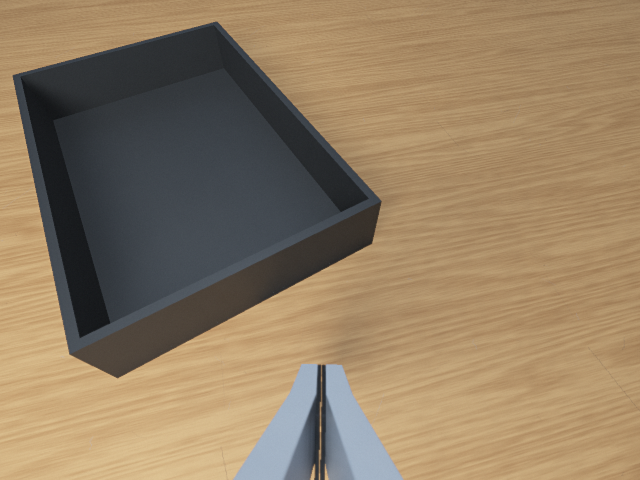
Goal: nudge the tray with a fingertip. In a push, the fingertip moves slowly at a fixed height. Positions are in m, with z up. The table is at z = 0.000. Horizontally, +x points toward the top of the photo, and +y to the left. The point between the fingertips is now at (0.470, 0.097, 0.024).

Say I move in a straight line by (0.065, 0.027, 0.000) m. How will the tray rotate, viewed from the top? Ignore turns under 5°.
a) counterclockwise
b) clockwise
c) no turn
c

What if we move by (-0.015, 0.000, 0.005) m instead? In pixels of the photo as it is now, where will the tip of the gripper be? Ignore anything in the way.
(321, 443)

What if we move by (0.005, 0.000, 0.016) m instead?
(321, 367)

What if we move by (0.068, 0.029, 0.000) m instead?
(255, 229)

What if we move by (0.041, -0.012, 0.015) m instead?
(353, 265)

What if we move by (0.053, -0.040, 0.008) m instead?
(420, 249)
